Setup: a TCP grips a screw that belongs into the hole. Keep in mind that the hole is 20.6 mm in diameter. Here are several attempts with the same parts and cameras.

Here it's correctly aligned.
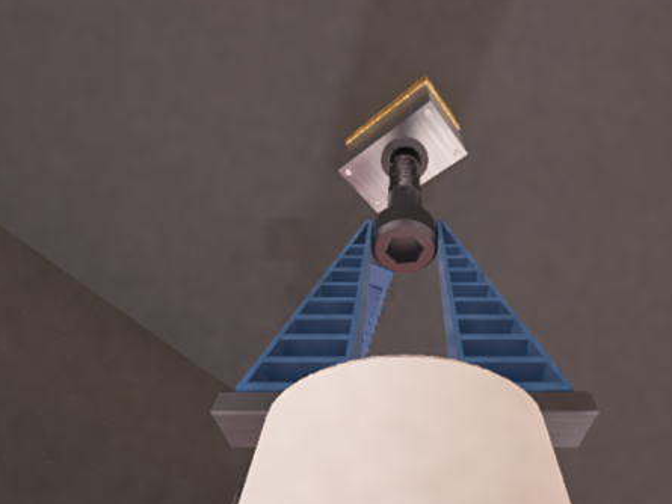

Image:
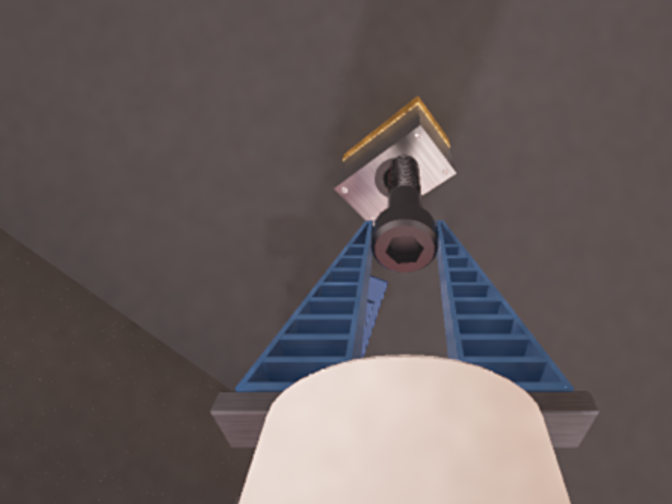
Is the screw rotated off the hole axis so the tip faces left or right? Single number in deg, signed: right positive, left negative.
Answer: 0

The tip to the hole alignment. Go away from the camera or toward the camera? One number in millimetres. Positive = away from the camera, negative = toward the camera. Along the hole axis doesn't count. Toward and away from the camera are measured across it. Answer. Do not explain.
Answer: 17.8

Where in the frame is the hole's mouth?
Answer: (397,180)

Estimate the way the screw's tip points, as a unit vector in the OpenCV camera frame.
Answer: [0.00, -0.56, 0.83]

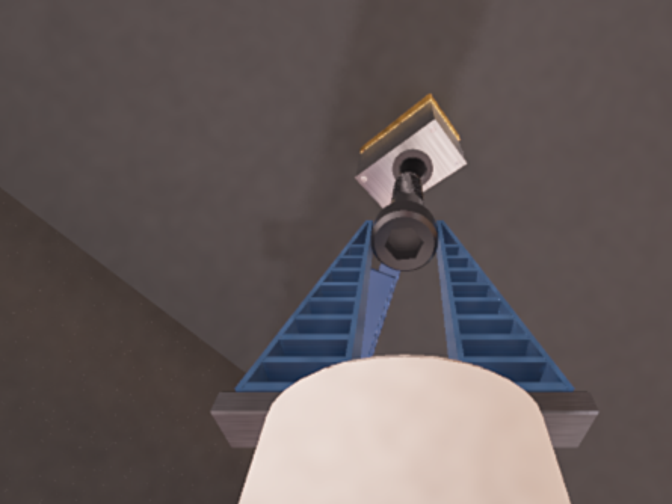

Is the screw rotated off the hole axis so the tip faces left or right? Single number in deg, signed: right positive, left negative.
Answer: 1

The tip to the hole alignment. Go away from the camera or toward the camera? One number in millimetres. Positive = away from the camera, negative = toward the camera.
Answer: 9.1

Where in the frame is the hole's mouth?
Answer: (412,170)

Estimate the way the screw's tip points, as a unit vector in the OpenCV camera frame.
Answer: [0.03, -0.40, 0.92]

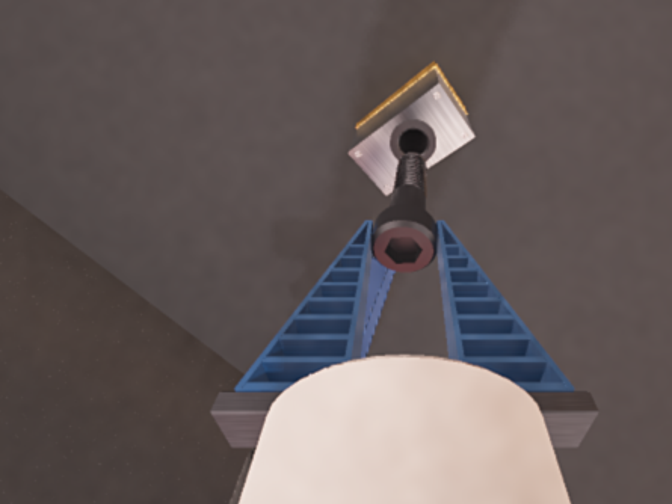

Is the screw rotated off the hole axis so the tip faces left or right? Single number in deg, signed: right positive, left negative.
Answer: 2

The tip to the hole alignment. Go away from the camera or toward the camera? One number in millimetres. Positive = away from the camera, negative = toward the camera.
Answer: -6.5

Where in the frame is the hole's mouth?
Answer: (413,143)

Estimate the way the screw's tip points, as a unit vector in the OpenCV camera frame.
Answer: [0.07, -0.58, 0.81]

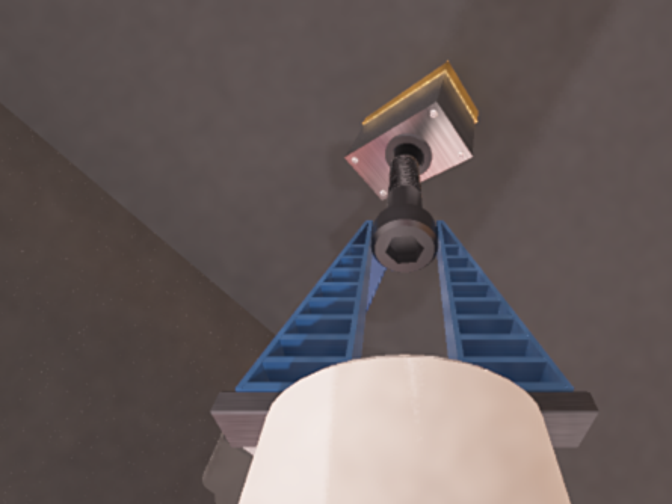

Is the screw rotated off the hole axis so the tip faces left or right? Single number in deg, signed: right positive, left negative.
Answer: -8

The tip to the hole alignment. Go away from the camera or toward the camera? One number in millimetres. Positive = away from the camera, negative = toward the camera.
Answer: -0.3

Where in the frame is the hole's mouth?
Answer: (408,157)

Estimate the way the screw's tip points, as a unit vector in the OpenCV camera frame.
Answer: [0.00, -0.56, 0.83]

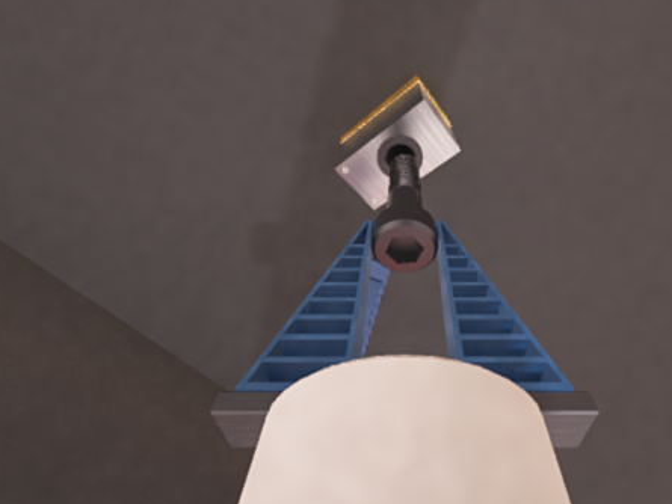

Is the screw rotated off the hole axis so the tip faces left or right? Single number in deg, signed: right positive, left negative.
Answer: 2

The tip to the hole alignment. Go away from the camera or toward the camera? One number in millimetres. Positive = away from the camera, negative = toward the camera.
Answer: 1.2

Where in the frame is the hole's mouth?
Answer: (400,158)

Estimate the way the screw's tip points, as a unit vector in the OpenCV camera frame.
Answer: [0.00, -0.56, 0.83]

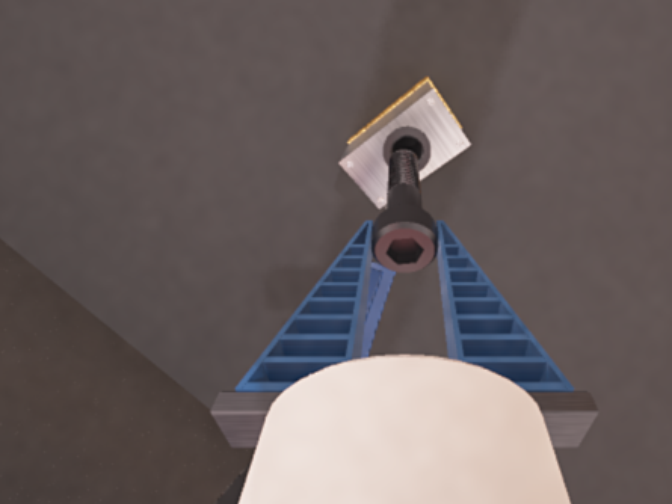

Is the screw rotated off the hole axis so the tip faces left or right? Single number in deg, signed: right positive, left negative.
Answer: 0

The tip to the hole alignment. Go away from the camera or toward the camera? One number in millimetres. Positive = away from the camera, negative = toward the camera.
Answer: -4.3

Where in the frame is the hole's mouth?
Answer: (407,152)

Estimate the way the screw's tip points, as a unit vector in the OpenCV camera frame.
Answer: [-0.01, -0.60, 0.80]

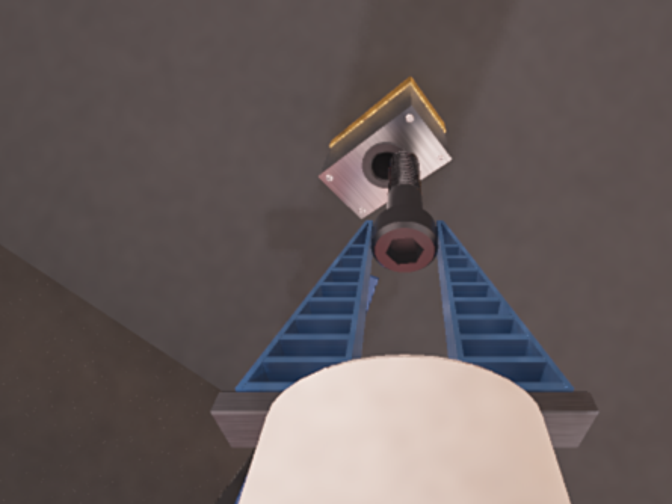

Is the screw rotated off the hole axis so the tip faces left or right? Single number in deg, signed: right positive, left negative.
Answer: 0

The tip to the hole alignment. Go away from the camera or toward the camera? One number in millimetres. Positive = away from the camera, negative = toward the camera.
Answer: 3.7

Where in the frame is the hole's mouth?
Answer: (386,167)

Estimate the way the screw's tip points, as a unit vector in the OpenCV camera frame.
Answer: [0.00, -0.60, 0.80]
